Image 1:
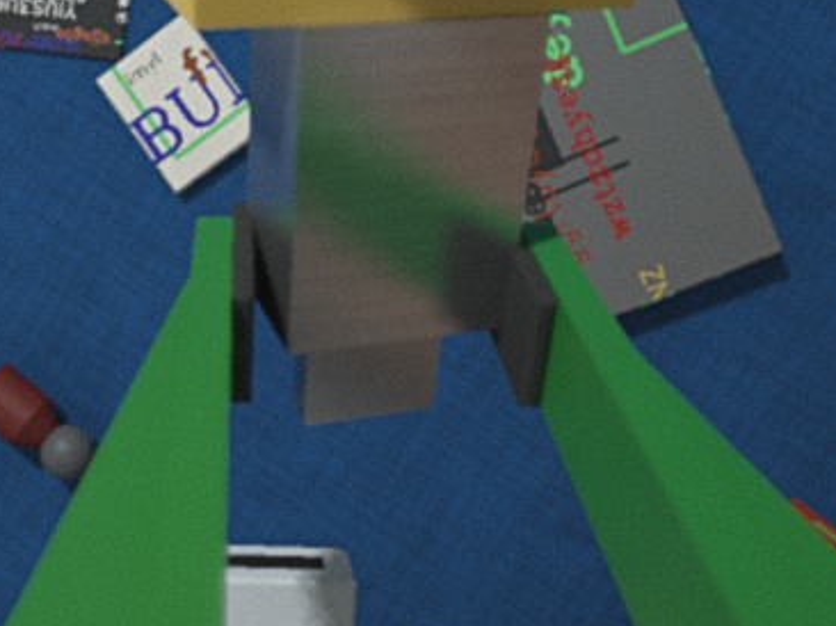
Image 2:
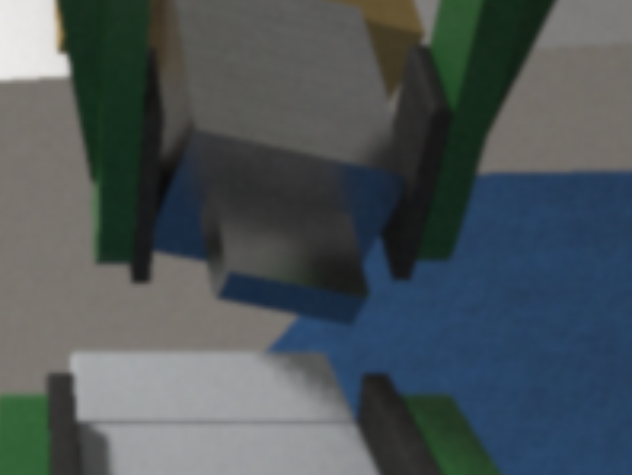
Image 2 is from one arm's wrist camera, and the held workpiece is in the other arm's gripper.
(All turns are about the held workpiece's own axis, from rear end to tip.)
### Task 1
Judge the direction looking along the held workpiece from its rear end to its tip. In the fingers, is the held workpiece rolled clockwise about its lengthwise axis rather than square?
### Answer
No

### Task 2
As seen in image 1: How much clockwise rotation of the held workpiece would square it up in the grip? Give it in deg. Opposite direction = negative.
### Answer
15

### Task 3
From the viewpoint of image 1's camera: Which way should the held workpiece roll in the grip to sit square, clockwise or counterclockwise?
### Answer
Clockwise
